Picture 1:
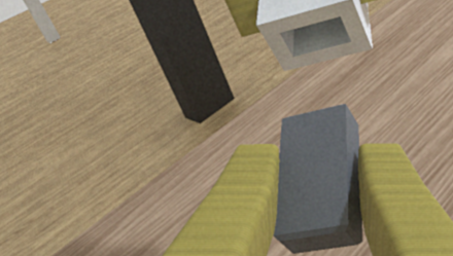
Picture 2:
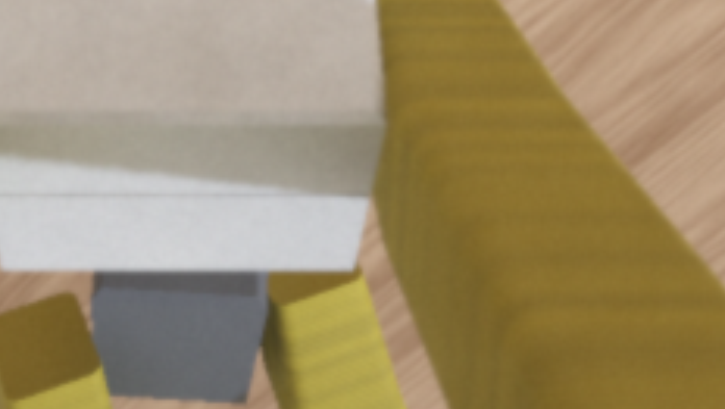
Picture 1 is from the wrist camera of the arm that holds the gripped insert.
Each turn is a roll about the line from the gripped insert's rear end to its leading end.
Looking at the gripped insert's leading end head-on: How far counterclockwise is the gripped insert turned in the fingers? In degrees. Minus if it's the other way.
-22
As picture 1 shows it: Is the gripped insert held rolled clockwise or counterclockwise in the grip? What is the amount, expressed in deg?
counterclockwise, 22°
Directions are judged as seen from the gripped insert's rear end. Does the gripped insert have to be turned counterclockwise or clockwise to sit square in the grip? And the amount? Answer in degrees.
clockwise, 22°
